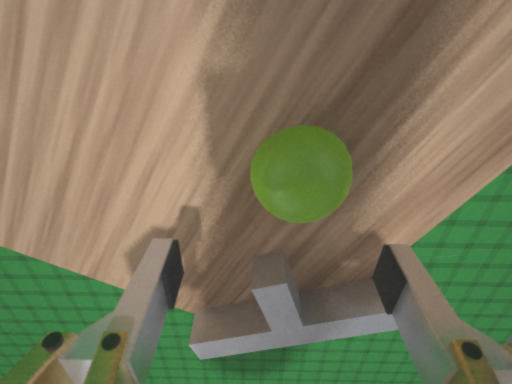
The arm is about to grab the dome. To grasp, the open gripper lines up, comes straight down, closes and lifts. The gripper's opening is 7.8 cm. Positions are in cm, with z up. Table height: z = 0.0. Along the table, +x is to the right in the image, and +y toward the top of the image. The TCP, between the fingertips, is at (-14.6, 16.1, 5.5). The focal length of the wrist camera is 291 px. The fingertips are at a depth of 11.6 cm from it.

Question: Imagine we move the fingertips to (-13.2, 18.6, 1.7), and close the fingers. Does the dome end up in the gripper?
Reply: No.
